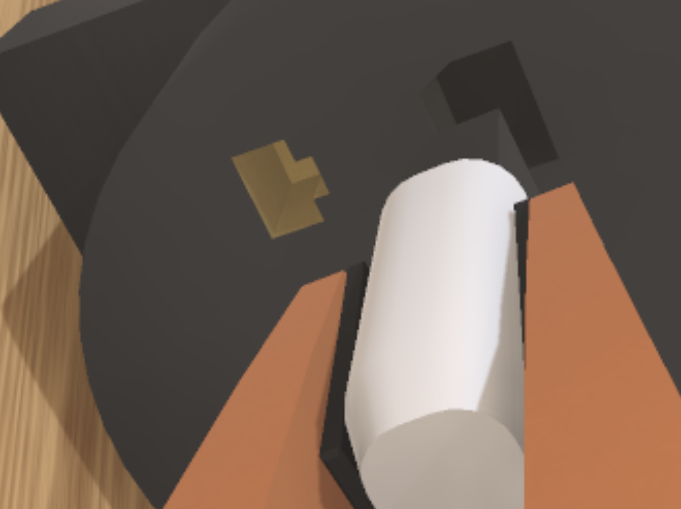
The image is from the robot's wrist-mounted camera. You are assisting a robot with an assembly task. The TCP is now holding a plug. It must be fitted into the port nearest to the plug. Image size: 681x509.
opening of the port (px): [485, 118]
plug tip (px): [477, 186]
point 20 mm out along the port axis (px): [482, 195]
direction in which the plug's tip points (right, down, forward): [-0.02, -0.35, 0.94]
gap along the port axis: 11.7 mm
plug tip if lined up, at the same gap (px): [483, 160]
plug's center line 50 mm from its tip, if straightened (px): [462, 500]
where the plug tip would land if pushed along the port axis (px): [479, 142]

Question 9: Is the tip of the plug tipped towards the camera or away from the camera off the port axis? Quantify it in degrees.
0.0°

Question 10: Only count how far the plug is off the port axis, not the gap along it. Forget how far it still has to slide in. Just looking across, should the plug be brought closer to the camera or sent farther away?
closer

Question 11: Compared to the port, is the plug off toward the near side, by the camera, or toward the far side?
Toward the far side, 3.3 mm.

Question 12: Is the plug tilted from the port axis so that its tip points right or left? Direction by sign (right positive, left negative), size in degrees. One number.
0.0

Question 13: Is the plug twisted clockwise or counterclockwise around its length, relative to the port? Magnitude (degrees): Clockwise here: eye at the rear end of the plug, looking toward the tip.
counterclockwise, 2.8°

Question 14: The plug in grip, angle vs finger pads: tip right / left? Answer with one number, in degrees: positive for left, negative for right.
0.3
